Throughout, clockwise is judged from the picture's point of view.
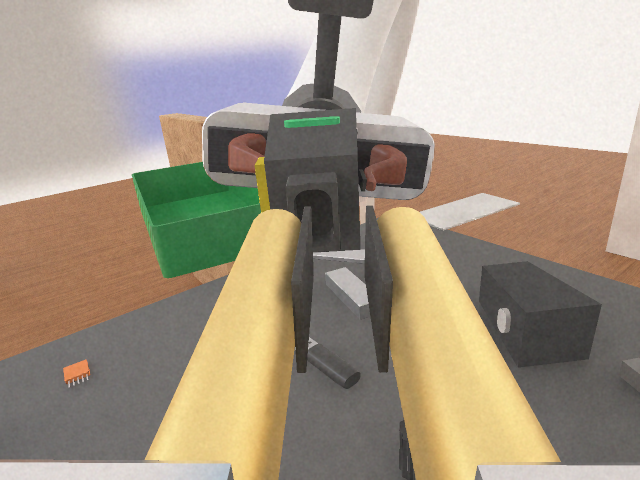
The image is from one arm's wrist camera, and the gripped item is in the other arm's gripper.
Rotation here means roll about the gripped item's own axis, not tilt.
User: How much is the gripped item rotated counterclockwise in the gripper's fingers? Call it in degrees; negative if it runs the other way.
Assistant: 9
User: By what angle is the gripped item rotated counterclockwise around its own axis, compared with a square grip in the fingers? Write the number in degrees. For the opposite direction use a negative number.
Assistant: 9
